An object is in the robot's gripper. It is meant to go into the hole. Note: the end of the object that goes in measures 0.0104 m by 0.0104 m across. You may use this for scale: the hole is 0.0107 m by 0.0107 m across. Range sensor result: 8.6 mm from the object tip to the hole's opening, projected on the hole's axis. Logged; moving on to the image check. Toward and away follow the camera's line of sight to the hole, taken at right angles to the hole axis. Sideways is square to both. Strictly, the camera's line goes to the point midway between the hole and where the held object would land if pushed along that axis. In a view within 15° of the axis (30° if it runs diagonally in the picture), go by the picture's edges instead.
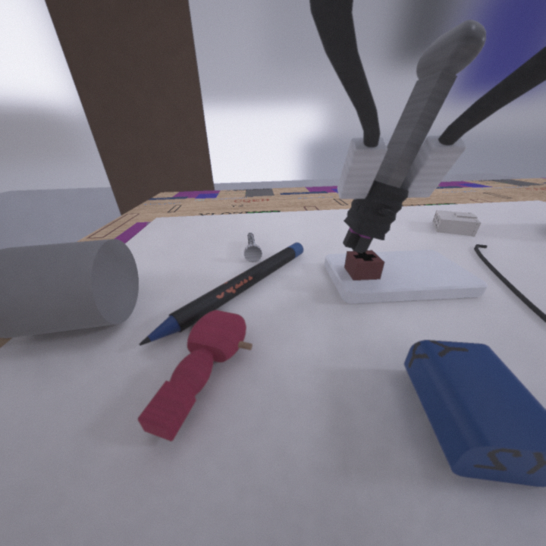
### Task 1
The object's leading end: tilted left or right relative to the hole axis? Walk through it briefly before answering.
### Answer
Leading end at (354, 247)
50 mm back along its center line: (414, 121)
If it were straight, that would be at (377, 115)
The difference has a component of 39.8 px right
At about 3.19 px/mm, that's 39.8 / 3.19 = 12.5 mm
Its upper end leans asin(12.5 / 50) = 14° that way, so its leading end points left
=> Left
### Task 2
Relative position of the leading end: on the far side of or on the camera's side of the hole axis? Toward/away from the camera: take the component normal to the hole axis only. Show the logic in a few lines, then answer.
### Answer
Leading end at (354, 247), hole at (364, 256)
Gap along the axis ≈ 8.6 mm
Pushed straight in, it lands at (351, 264)
Its miss has a component of 10.0 px towards the camera
Scale that way ≈ 0.9 px/mm
Offset = 10.0 / 0.9 = 11.1 mm
=> Camera's side
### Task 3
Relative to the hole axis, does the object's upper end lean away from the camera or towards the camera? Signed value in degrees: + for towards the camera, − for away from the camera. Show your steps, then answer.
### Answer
If it were straight, the object would be seen about 67° from end-on
It's seen about 74° from end-on
Its upper end leans 74 - 67 = 7° away from the camera, so its leading end points towards the camera
=> -7
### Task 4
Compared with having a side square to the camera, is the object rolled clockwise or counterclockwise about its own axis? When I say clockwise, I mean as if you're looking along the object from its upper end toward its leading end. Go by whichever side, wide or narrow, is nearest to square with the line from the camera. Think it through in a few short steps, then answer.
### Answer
Across its leading end, its midline runs from (344, 245) to (363, 250)
Square to the camera, that would run from (343, 243) to (364, 252)
So it's rolled about 27° counterclockwise
=> Counterclockwise
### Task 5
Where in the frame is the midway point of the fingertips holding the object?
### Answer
(382, 192)
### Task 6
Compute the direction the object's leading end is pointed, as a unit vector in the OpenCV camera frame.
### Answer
[-0.25, 0.84, 0.47]
